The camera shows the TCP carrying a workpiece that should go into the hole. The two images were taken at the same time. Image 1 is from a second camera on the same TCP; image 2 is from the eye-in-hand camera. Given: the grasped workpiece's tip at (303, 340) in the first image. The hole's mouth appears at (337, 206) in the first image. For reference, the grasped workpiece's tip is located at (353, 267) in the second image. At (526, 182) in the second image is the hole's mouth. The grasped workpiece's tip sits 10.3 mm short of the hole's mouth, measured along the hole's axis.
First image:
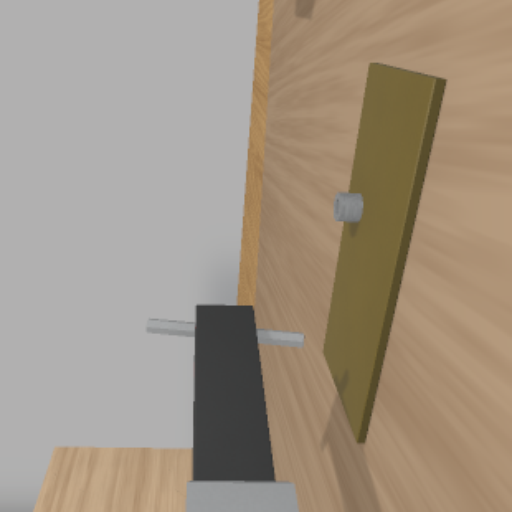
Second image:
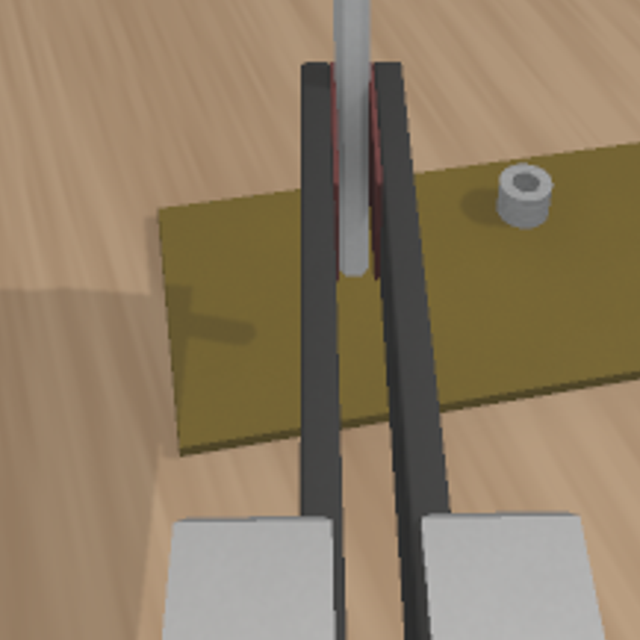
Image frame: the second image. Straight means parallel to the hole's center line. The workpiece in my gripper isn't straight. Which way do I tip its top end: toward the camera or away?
Toward the camera.
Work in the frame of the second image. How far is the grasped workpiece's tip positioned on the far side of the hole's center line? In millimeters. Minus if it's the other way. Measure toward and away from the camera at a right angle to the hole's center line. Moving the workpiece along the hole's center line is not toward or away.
-31.7
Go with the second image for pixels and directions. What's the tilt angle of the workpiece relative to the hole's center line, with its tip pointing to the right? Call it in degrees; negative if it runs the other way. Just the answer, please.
1
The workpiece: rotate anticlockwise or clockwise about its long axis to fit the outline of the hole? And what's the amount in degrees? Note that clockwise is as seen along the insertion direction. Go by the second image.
Can't tell exactly from this view: probably between 21° clockwise and 16° anticlockwise. I'd look again from closer, or from another side.
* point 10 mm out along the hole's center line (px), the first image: (304, 205)
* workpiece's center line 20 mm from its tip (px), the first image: (236, 333)
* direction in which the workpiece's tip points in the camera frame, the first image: [0.99, 0.09, -0.06]
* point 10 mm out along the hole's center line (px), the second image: (531, 138)
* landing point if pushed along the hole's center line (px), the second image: (352, 314)
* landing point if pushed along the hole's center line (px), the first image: (337, 341)
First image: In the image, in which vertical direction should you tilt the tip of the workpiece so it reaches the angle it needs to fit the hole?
Up
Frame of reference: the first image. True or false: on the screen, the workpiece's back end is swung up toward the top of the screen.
True
